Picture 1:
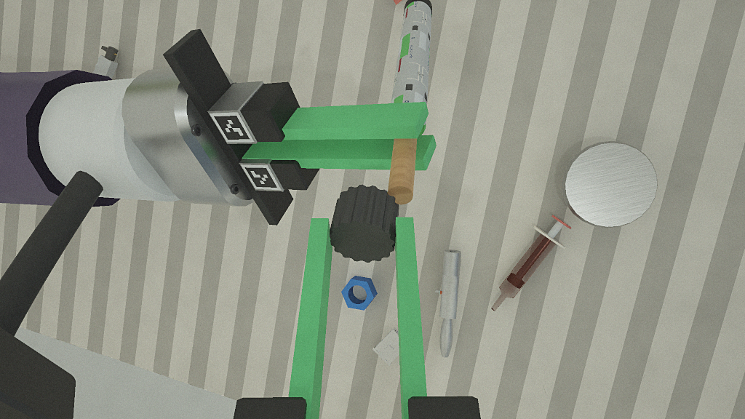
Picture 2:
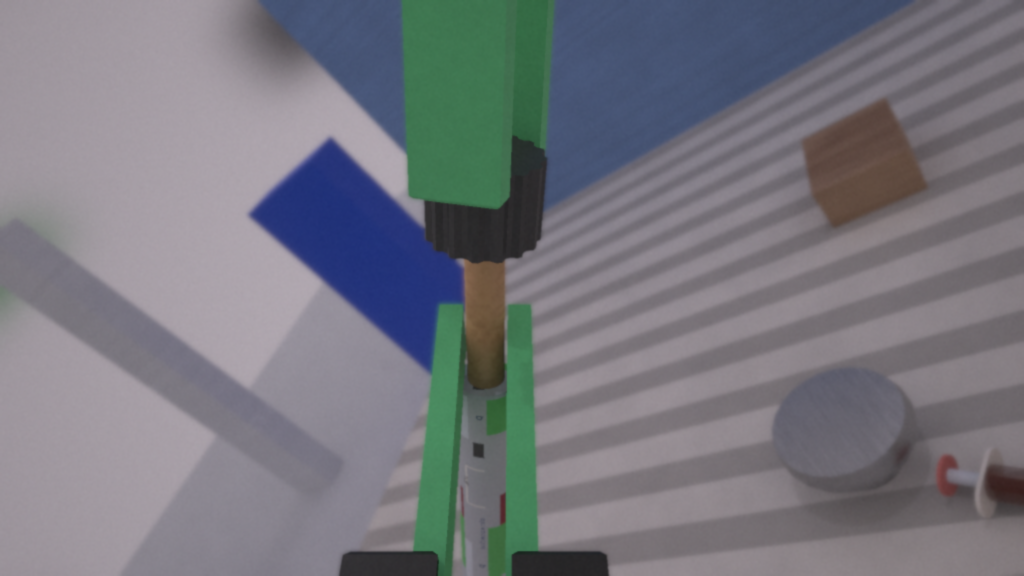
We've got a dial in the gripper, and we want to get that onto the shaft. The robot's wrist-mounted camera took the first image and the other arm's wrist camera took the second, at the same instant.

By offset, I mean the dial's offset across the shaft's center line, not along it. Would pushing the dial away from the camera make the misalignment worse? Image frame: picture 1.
Yes

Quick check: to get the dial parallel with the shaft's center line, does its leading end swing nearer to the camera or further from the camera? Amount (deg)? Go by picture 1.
2.6 deg further

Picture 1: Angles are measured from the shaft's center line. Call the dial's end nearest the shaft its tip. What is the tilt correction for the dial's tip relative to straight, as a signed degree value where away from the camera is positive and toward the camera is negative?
+2.6°

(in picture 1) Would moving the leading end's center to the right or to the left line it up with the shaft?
Right

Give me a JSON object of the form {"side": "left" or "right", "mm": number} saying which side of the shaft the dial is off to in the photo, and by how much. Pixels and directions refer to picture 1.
{"side": "left", "mm": 10}

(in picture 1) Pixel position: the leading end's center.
[367, 206]

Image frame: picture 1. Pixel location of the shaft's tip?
[400, 195]

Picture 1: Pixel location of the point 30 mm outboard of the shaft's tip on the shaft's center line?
[393, 266]

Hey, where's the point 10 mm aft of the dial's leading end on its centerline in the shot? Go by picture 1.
[363, 229]

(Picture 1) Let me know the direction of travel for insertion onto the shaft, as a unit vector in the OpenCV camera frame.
[0.11, -0.72, 0.69]

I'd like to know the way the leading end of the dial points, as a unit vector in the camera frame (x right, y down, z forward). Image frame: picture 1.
[0.13, -0.74, 0.66]

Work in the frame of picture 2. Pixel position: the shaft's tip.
[484, 223]

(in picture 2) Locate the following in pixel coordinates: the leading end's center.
[483, 233]

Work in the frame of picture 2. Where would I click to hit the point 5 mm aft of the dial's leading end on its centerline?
[483, 209]

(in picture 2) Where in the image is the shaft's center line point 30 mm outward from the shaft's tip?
[482, 69]

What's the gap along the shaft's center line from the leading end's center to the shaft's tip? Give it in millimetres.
3 mm

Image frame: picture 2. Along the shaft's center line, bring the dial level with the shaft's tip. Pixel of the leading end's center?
[483, 249]

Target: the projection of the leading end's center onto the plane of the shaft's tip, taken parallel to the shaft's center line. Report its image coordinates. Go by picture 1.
[368, 200]
